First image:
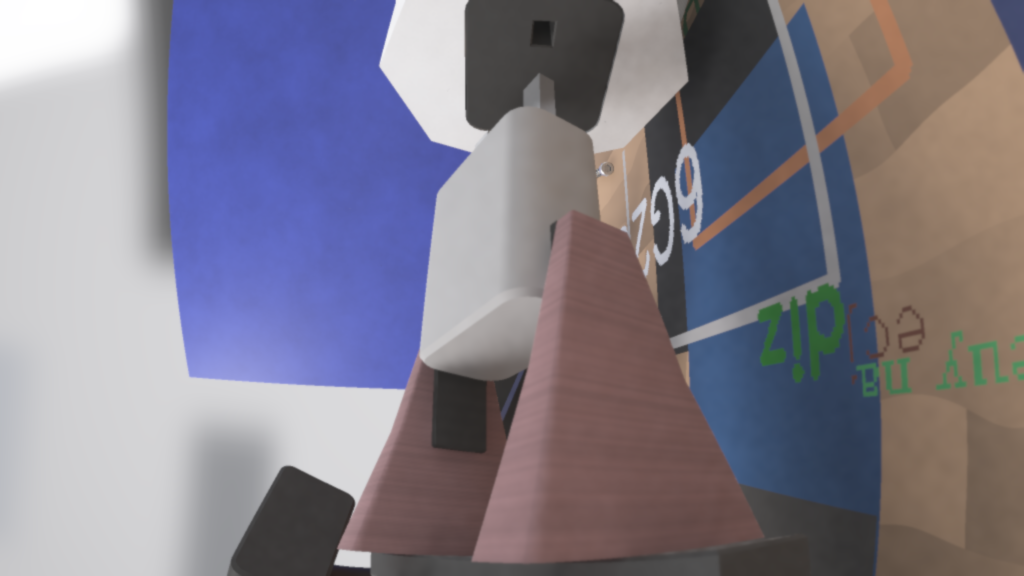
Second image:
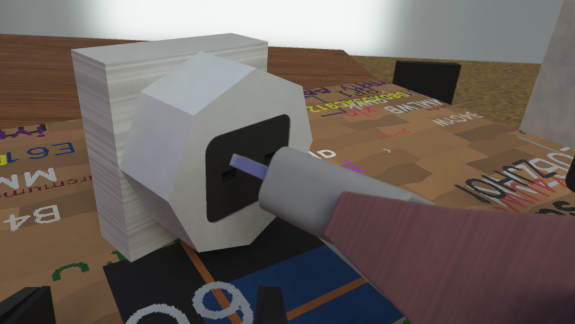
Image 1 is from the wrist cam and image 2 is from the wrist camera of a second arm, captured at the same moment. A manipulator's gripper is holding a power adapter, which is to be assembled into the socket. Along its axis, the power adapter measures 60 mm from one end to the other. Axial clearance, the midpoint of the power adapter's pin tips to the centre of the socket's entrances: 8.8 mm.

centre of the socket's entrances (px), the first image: x=538, y=69
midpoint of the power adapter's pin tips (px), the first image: x=511, y=113
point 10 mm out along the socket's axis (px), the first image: x=540, y=96
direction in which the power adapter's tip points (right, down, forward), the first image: [0.02, -0.87, 0.49]
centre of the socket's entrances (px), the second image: x=251, y=167
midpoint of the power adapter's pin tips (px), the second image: x=255, y=166
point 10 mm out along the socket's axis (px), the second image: x=269, y=176
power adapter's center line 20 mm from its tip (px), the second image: x=299, y=184
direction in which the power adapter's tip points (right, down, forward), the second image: [-0.77, -0.31, 0.56]
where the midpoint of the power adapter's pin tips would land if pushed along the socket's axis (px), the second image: x=238, y=157
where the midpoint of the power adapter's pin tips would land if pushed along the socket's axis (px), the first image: x=511, y=89
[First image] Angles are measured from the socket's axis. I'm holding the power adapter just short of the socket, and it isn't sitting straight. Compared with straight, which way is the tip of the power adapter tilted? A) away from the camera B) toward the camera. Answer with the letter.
A
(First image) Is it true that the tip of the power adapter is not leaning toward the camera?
Yes
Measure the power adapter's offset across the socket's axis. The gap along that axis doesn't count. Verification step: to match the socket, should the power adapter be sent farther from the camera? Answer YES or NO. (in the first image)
NO
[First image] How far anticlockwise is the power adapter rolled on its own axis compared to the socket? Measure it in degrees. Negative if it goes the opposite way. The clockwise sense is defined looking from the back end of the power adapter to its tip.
-30
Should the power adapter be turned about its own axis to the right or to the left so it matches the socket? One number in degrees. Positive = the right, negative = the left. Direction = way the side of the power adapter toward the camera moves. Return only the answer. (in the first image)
-30
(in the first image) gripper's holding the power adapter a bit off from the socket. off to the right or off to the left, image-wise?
to the left
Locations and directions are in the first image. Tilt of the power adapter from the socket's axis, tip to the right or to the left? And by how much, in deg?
right, 1°
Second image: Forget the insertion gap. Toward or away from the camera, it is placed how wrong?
Too much toward the camera
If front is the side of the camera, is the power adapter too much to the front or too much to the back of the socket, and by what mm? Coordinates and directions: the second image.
Too much to the front, 9 mm.
